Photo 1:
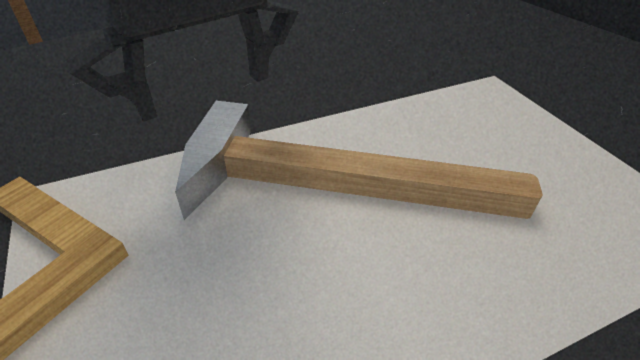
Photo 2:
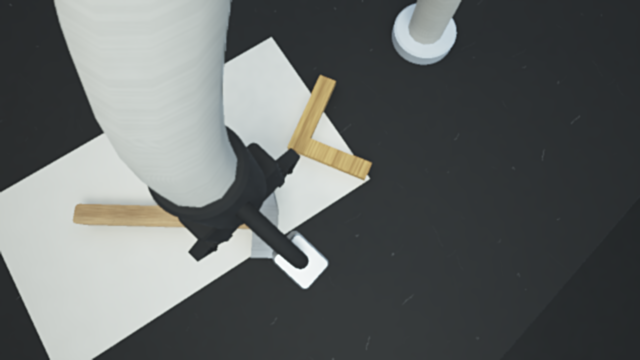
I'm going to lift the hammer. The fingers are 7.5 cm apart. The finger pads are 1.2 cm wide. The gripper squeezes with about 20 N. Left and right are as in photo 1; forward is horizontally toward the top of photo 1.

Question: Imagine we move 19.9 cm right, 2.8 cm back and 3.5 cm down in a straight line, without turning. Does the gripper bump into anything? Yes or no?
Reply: No
